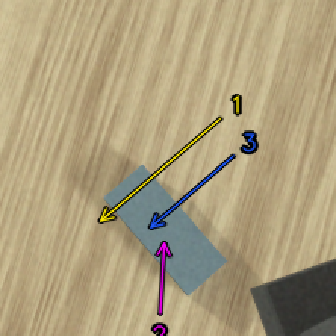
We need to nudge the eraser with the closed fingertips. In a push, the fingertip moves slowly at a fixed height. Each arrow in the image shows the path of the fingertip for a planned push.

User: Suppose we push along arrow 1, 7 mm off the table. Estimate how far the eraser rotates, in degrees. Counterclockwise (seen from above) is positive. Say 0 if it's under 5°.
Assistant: 53
